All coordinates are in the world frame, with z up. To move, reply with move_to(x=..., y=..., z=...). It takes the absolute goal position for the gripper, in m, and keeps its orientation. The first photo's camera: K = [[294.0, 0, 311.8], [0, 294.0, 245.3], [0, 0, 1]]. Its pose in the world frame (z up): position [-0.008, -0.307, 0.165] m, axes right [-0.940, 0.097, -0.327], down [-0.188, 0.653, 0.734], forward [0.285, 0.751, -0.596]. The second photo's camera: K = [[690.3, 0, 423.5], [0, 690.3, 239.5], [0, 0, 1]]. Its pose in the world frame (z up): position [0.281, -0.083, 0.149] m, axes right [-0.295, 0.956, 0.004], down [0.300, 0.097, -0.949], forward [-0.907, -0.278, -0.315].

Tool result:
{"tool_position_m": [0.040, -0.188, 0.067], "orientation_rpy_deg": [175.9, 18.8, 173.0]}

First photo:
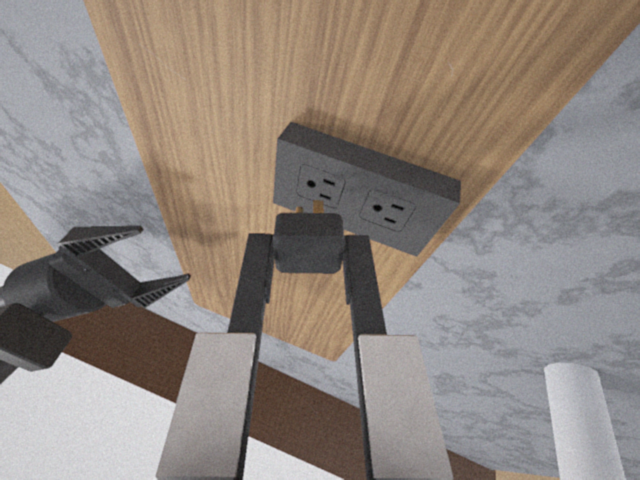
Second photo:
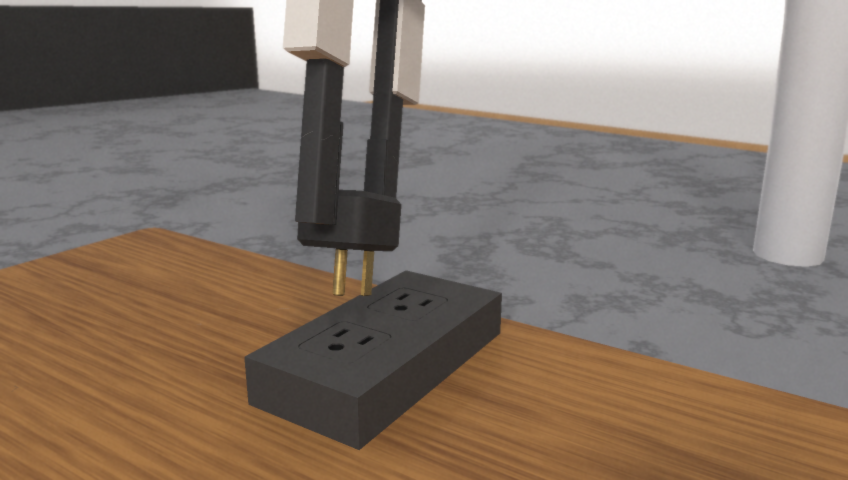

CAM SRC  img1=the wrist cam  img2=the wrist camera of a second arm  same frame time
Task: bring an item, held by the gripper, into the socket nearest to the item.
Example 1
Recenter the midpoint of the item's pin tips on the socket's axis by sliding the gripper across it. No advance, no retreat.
move_to(x=0.040, y=-0.189, z=0.067)
